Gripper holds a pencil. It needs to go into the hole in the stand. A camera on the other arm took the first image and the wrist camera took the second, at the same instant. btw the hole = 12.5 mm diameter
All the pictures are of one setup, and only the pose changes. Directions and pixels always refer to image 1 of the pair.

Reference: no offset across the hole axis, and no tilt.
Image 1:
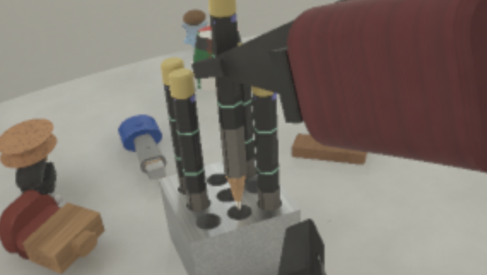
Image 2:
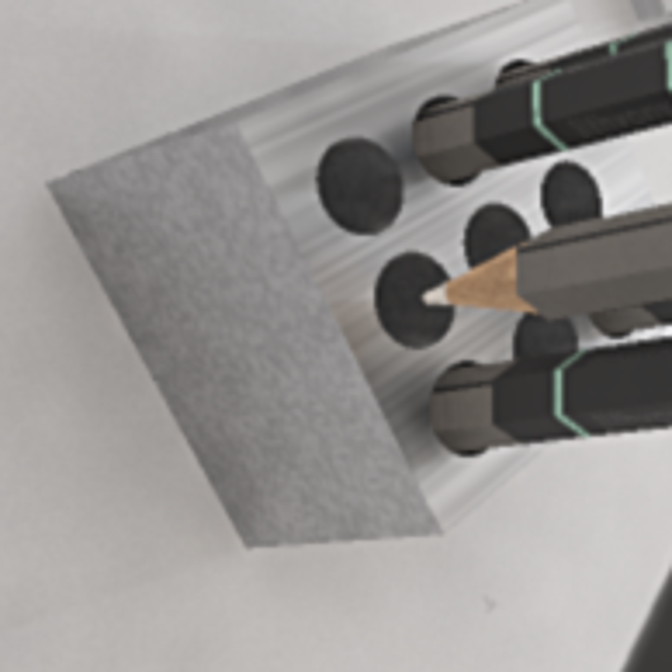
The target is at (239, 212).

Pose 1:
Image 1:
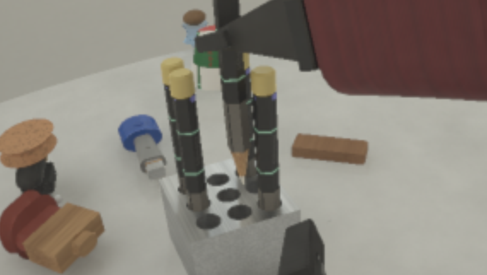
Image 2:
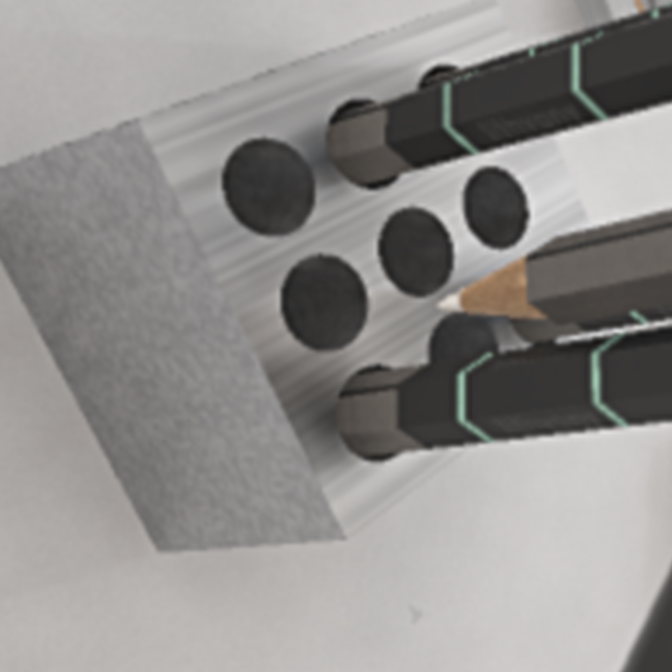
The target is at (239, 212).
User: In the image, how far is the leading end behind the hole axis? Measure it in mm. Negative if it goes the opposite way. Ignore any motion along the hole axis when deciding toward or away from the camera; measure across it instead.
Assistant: +8
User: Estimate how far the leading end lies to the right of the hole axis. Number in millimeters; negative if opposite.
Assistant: +3
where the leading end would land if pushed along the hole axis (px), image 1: (244, 201)

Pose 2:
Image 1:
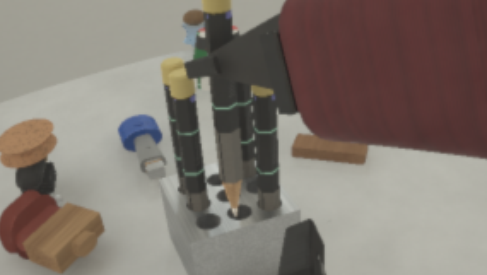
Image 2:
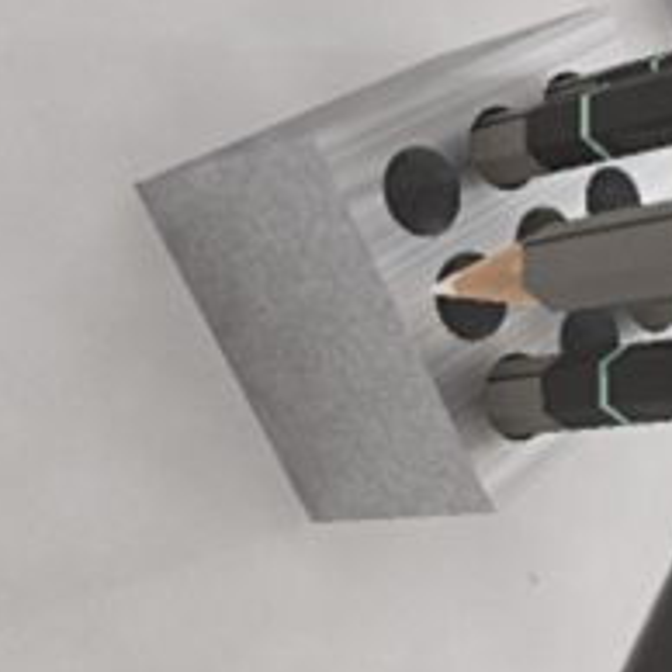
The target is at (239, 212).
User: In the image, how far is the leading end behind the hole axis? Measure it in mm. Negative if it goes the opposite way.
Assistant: -12
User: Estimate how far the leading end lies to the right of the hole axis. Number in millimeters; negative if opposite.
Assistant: -2
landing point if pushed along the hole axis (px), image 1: (236, 227)

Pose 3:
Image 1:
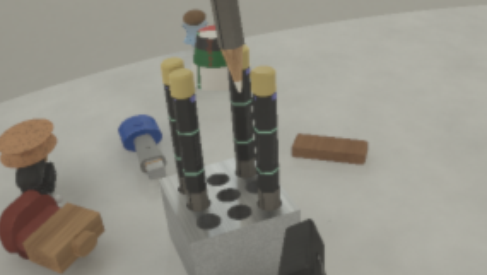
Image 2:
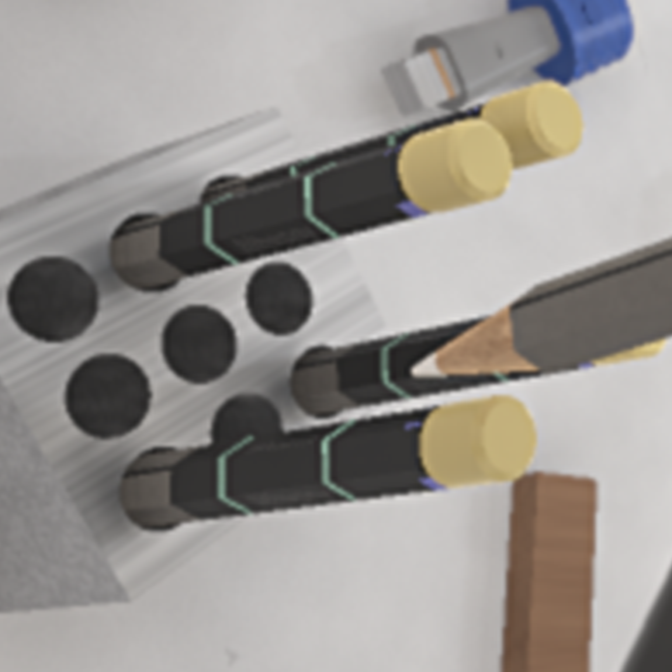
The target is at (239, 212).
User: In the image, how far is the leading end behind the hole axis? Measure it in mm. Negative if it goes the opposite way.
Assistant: -2
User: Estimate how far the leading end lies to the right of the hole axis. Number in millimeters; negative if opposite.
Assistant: +5
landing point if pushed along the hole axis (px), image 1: (249, 213)
